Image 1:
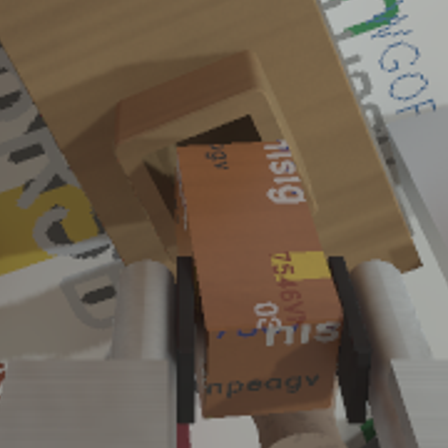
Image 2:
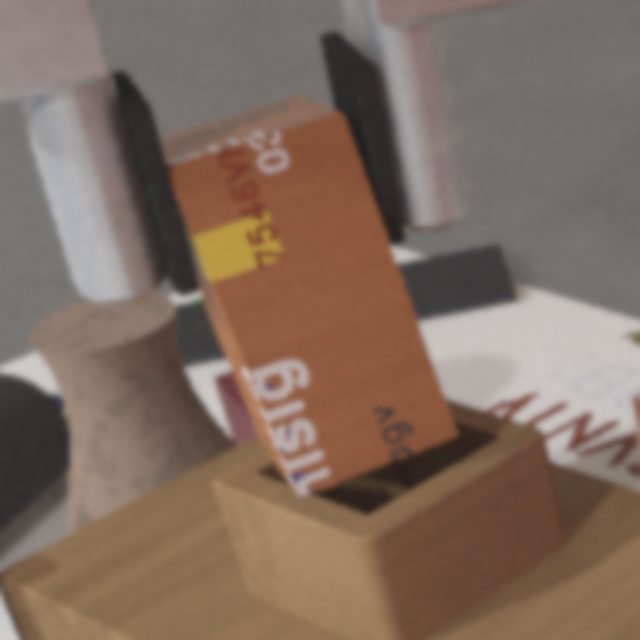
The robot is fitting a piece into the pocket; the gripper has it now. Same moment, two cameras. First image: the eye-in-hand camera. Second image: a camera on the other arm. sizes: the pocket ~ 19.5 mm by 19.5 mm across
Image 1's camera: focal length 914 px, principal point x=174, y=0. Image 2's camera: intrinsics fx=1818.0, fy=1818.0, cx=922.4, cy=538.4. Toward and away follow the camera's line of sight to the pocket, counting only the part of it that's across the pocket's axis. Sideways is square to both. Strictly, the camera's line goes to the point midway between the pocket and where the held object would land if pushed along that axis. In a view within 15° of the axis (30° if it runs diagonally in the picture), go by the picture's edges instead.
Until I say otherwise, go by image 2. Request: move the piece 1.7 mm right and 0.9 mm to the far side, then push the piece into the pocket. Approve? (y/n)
No. Tilt the piece's rear end 5.4 degrees right and 7.3 degrees to the near side, pivoting on its tip. Roll it 23.5 degrees counterclockwise, as seen from its rear end. Then make that move, and slide it straight in.
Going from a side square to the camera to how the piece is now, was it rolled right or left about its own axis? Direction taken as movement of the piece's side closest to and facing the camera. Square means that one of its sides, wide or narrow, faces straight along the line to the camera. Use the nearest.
right
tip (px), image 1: x=229, y=184
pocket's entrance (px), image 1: x=217, y=181
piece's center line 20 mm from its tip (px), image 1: x=250, y=276
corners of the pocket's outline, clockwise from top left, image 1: x=140, y=156, x=249, y=113, x=292, y=205, x=186, y=245
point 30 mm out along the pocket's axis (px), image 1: x=233, y=303
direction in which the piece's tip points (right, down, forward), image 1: [-0.10, -0.50, 0.86]
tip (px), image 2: x=361, y=446
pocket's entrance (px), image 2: x=379, y=454
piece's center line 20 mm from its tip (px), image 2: x=296, y=278
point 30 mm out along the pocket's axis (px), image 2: x=312, y=203
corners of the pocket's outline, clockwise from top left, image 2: x=254, y=472, x=389, y=399, x=502, y=436, x=368, y=516
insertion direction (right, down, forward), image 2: [0.08, 0.85, 0.53]
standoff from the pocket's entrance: 2.0 mm
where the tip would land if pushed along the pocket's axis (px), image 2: x=365, y=461
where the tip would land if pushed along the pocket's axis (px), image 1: x=228, y=178
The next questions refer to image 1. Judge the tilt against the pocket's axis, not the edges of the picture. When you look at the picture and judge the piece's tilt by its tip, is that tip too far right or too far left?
The tip is too far left.
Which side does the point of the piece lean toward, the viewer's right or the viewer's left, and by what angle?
The viewer's left, 2.9°
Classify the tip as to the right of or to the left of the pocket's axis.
right
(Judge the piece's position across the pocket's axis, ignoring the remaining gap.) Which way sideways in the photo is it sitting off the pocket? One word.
right
